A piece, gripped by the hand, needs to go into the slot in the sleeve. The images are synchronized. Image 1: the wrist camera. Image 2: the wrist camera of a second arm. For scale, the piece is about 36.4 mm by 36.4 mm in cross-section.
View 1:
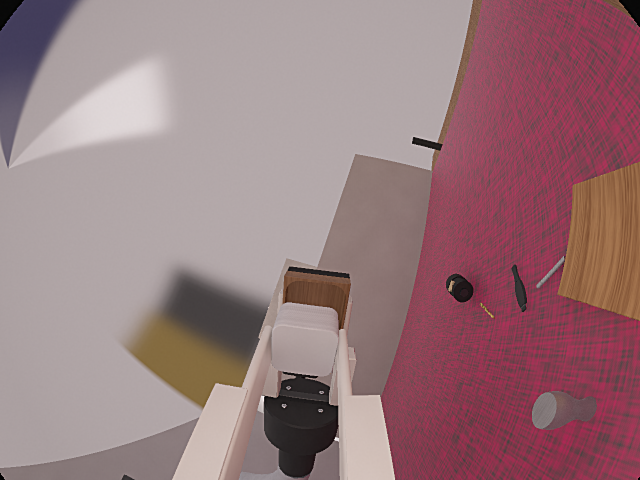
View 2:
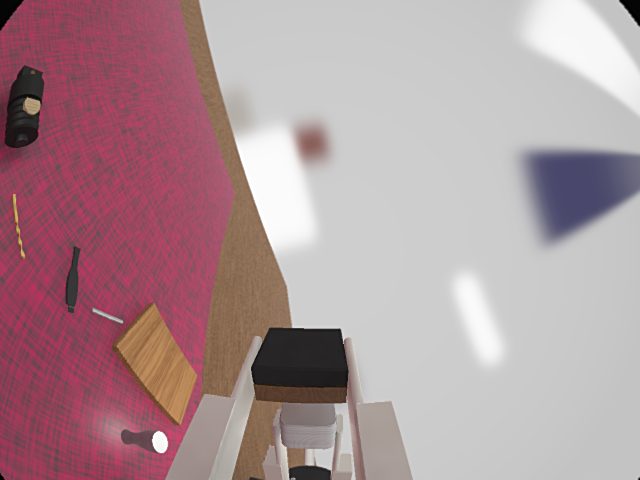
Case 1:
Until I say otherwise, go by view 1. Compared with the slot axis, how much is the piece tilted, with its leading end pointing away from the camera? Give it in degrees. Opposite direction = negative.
-3
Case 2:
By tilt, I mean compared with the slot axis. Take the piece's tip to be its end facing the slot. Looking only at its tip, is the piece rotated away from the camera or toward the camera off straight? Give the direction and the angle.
Toward the camera, 3°
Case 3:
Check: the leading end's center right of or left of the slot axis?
Left
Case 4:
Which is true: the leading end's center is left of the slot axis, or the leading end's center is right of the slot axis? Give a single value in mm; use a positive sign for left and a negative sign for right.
2
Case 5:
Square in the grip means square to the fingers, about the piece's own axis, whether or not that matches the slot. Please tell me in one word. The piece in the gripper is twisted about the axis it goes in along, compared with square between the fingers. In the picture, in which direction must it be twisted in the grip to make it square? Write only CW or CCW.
CCW
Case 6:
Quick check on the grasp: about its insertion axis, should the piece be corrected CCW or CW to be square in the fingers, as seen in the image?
CCW
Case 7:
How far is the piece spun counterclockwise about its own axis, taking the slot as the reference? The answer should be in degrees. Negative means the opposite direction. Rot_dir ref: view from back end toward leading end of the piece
-1
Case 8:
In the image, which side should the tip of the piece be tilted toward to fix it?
Right
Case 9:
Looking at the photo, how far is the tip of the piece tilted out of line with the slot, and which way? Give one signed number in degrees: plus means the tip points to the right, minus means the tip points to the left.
-2°
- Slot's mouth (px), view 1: x=313, y=310
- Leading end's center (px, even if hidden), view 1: x=306, y=328
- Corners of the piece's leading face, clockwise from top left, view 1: x=281, y=301, x=338, y=308, x=330, y=351, x=278, y=344
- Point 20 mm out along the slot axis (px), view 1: x=311, y=324
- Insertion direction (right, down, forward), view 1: [0.05, -0.26, 0.97]
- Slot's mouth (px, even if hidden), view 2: x=303, y=377
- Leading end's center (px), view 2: x=308, y=408
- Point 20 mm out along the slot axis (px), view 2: x=304, y=400
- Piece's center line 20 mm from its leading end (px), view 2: x=308, y=427
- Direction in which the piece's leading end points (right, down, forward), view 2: [0.03, -1.00, -0.08]
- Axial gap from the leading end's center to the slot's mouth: 28 mm
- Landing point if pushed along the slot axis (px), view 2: x=307, y=376
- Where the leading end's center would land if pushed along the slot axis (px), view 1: x=310, y=308
